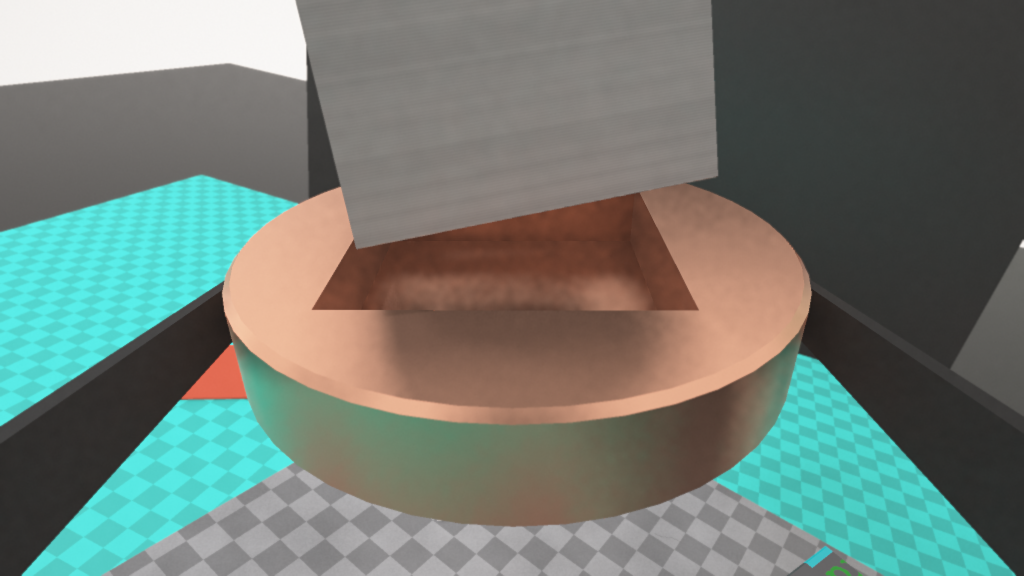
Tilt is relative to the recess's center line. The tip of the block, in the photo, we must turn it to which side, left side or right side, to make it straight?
left
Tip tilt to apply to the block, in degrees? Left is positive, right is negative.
+8°
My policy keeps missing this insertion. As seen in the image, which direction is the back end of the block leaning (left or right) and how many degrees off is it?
Left, 8 degrees
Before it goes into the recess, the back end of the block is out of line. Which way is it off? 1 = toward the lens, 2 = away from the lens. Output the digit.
2
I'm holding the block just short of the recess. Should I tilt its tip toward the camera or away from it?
Away from the camera.
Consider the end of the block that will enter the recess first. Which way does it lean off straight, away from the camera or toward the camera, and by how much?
Toward the camera, 9°
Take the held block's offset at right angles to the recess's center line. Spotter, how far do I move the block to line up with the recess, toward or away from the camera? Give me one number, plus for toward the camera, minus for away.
+3.7 mm
